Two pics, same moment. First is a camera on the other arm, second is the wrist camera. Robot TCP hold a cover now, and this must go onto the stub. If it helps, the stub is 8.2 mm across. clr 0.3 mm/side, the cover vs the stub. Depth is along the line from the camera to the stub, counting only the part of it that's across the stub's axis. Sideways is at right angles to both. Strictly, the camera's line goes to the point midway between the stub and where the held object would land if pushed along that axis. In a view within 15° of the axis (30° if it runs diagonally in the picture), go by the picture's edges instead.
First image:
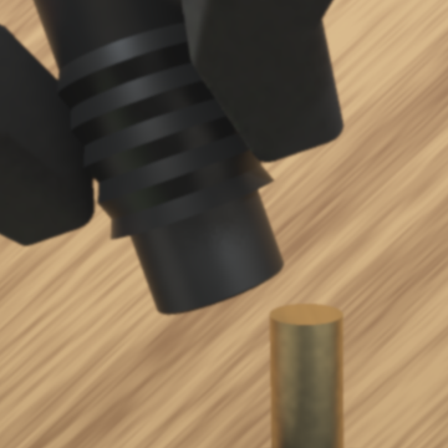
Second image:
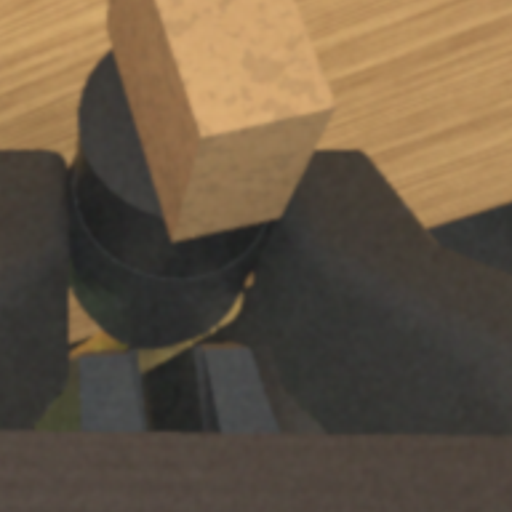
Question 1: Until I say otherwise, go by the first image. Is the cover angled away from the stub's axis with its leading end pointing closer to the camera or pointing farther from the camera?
Closer
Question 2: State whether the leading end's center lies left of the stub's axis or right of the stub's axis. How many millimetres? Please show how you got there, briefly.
Leading end at (222, 288), stub at (306, 313)
Gap along the axis ≈ 3.0 mm
Pushed straight on, it lands at (222, 314)
Its miss has a component of 83.6 px left
Scale that way ≈ 9.06 px/mm
Offset = 83.6 / 9.06 = 9.2 mm
Answer: 9.2 mm left
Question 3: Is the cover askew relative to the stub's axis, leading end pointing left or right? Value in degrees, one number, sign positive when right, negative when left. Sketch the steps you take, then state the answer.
Leading end at (222, 288)
30 mm back along its center line: (129, 29)
If it were straight, that would be at (216, 12)
The difference has a component of 89.3 px left
At about 9.32 px/mm, that's 89.3 / 9.32 = 9.6 mm
Its rear end leans asin(9.6 / 30) = 19° that way, so its leading end points right
Answer: 19
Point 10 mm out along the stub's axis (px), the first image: (305, 224)
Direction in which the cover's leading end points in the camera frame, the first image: [0.33, 0.94, 0.04]
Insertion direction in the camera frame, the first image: [0.01, 1.00, 0.08]
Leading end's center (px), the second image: (147, 286)
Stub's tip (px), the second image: (209, 291)
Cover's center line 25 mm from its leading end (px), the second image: (169, 198)
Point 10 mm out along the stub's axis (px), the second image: (250, 263)
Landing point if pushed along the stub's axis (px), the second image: (137, 294)
